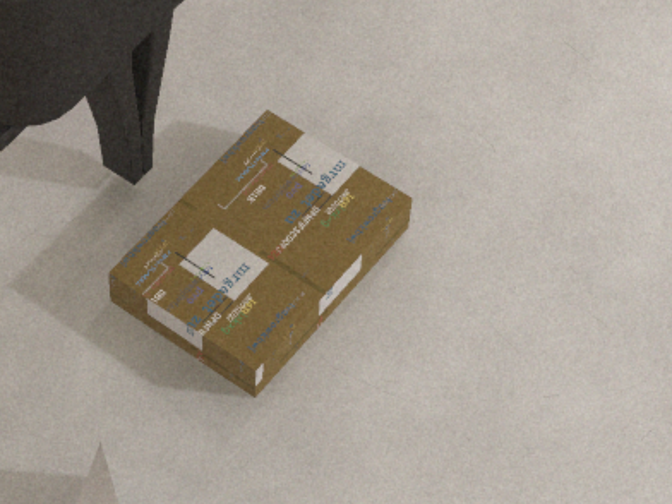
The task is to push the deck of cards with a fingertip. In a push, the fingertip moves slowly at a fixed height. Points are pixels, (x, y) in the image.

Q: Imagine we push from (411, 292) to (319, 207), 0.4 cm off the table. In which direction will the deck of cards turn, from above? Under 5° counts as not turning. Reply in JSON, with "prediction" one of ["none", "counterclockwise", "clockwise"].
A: {"prediction": "counterclockwise"}
